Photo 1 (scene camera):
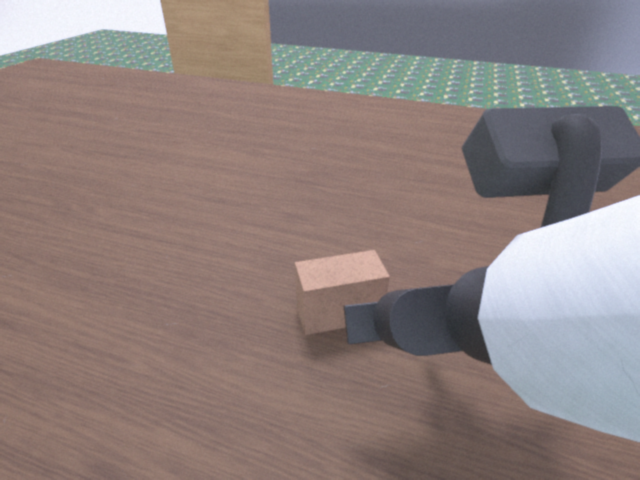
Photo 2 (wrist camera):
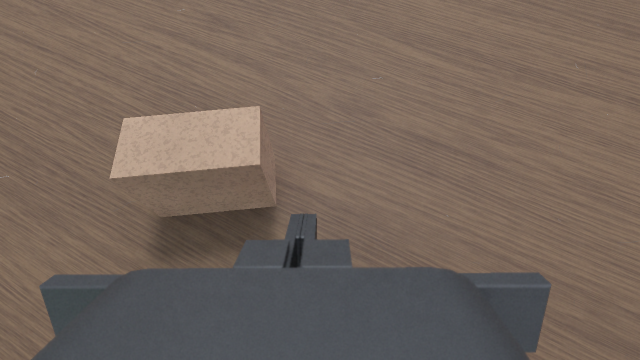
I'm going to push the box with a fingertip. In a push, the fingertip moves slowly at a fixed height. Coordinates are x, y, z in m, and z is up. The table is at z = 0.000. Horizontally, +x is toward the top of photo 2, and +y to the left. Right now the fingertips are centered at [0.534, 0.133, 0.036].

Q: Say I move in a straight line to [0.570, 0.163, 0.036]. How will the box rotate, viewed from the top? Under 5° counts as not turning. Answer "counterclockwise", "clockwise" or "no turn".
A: counterclockwise
